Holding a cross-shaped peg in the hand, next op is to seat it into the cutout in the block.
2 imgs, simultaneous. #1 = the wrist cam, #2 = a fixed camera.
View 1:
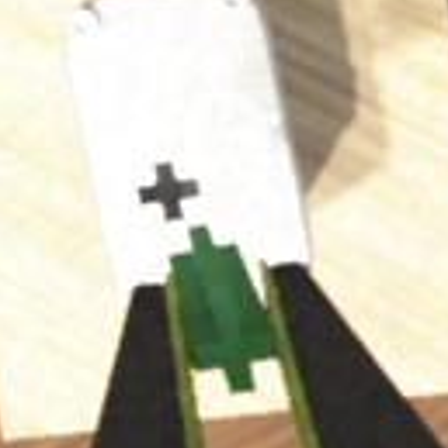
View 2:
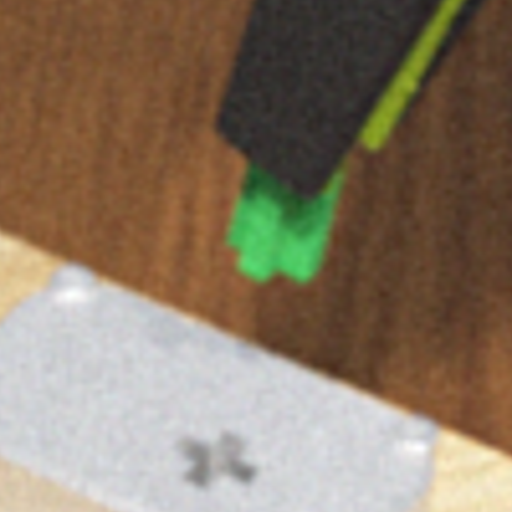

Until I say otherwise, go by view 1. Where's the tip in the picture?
[203, 256]
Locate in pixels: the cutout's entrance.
[168, 191]
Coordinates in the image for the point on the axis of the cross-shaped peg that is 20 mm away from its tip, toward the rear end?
[221, 312]
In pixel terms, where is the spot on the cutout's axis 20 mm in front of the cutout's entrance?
[164, 227]
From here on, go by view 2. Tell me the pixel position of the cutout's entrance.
[215, 460]
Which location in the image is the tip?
[271, 259]
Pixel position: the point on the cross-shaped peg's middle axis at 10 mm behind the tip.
[287, 196]
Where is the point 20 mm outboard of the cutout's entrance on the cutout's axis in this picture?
[227, 347]
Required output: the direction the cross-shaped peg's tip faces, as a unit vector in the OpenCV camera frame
[-0.19, 0.77, 0.61]
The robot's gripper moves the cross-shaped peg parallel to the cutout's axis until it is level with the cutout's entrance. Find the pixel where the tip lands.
[250, 440]
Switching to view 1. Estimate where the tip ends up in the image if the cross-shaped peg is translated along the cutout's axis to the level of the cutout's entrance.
[203, 196]
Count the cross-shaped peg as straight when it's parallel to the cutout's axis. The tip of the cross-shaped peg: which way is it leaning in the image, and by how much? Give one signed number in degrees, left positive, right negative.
8°
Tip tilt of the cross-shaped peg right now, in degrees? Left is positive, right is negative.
+8°
